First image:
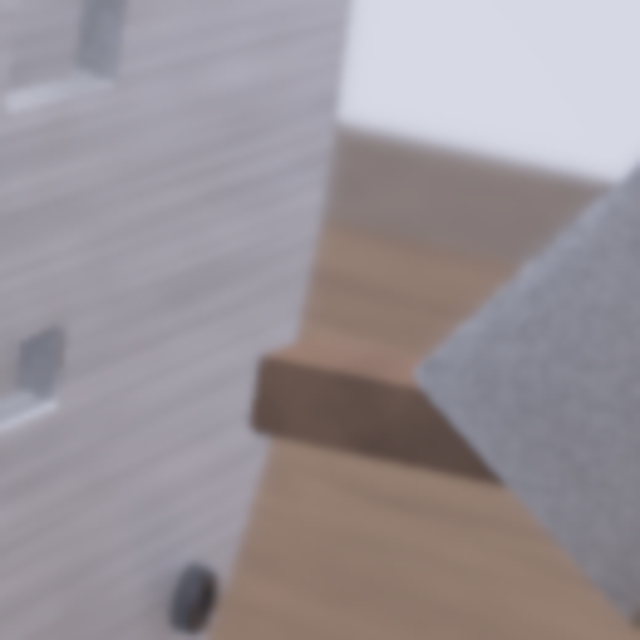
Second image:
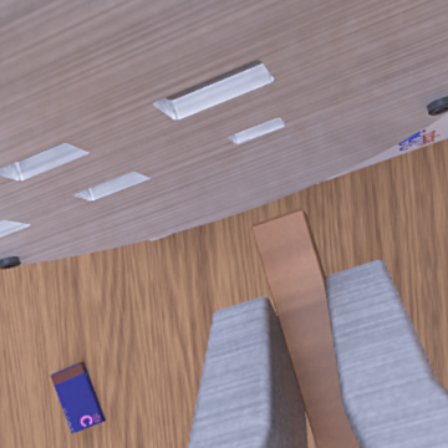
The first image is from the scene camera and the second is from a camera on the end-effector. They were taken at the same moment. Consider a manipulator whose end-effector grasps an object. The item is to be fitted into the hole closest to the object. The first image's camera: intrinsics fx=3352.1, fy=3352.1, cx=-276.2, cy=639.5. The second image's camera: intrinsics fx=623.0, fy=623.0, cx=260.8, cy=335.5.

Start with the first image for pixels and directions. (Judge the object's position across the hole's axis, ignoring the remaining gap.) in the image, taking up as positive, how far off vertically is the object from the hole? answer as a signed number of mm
+2.9 mm

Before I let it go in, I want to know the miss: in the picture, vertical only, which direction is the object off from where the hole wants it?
Up

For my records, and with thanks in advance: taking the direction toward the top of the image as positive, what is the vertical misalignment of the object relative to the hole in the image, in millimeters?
+2.9 mm

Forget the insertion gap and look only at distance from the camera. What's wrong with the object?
Too close to the camera.
